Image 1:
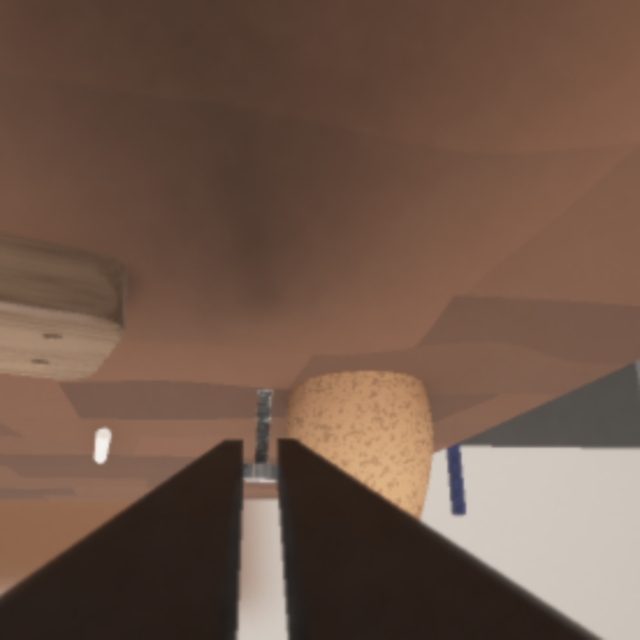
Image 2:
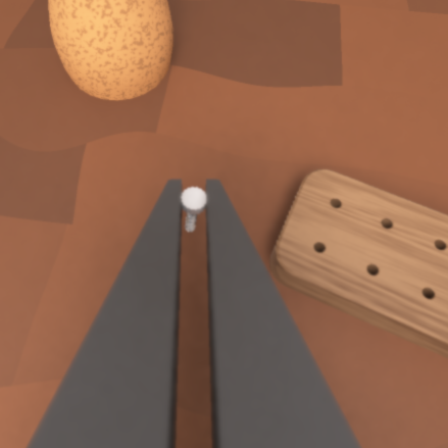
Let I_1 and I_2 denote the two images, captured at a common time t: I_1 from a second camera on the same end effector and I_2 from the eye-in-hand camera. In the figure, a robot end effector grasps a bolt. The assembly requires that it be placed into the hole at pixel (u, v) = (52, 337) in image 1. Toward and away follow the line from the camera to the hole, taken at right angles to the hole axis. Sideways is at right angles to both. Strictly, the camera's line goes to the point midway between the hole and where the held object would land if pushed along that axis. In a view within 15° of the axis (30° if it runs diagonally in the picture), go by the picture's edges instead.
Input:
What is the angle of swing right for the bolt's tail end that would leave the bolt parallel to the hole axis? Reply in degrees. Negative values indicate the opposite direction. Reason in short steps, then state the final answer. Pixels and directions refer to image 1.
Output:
Tip at (265, 390)
10 mm back along its center line: (262, 439)
If it were straight, that would be at (265, 439)
The difference has a component of 2.8 px left
At about 4.96 px/mm, that's 2.8 / 4.96 = 0.6 mm
Its tail end leans asin(0.6 / 10) = 3° that way, so its tip points right
Answer: 3
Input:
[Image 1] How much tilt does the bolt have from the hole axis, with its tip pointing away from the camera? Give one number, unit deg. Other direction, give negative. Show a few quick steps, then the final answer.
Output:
If it were straight, the bolt would be seen about 74° from end-on
It's seen about 78° from end-on
Its tail end leans 78 - 74 = 4° away from the camera, so its tip points towards the camera
Answer: -4
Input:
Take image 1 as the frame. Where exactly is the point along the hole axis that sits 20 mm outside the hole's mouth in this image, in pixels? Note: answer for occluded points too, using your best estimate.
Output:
(45, 434)
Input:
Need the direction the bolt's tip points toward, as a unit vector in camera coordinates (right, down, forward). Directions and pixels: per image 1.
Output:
[0.05, -0.98, 0.19]
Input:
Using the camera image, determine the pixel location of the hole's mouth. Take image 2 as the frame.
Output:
(319, 247)
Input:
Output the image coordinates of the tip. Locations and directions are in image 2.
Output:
(190, 227)
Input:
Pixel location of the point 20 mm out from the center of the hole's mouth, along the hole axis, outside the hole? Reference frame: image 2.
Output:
(337, 223)
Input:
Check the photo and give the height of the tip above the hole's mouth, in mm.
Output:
11.1 mm
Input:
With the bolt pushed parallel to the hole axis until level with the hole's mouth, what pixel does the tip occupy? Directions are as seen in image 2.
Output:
(190, 240)
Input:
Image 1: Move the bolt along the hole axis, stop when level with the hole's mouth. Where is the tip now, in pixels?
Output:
(264, 338)
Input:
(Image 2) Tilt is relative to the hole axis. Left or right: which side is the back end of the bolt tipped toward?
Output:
Right
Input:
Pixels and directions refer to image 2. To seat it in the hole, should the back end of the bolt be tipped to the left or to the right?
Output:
left
